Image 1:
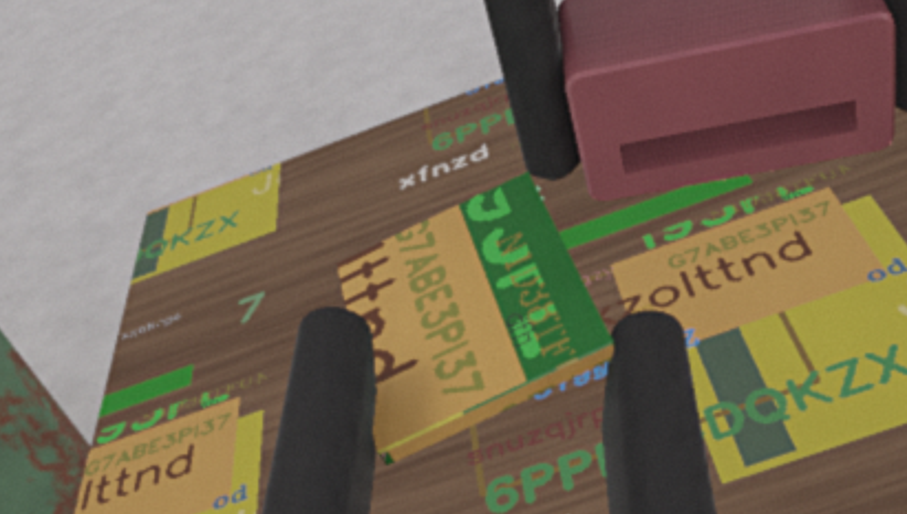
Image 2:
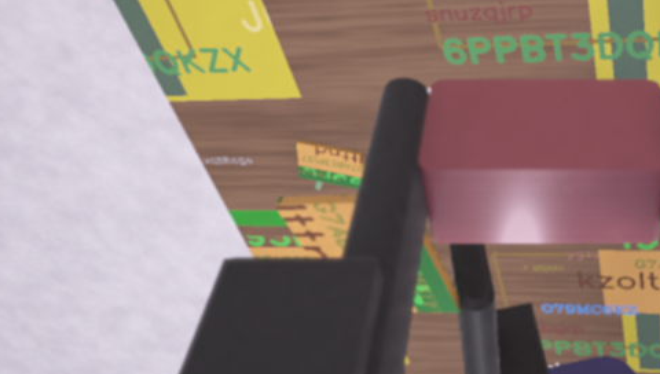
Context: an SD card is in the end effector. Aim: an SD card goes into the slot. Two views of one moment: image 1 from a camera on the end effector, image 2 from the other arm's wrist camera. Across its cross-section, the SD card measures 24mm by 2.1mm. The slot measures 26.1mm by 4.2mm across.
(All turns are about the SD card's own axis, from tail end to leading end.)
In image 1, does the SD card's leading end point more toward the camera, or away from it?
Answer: Away
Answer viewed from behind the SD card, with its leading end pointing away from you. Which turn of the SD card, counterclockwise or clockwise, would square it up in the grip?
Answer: Clockwise
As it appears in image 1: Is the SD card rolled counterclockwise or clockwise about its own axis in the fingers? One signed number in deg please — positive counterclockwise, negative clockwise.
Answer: 23
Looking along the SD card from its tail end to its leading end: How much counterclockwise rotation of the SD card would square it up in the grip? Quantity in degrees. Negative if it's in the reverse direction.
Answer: -23
